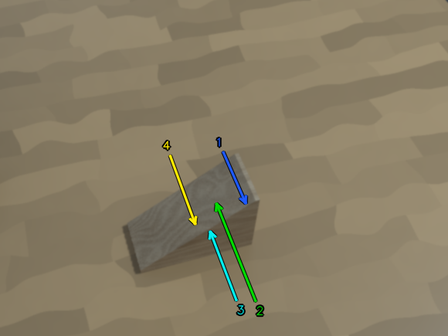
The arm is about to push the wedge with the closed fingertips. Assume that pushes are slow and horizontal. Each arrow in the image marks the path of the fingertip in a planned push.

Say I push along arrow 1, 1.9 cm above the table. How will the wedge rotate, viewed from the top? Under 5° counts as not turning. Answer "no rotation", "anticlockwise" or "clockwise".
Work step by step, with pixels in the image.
The push goes from (223, 152) to (245, 203).
In the image, it goes mostly down.
The center of mass is at (205, 216). Projected to the push's height, it's at (205, 211).
The push's line passes right of the center of mass.
Pushing down, right of the center of mass, turns it clockwise.
Answer: clockwise
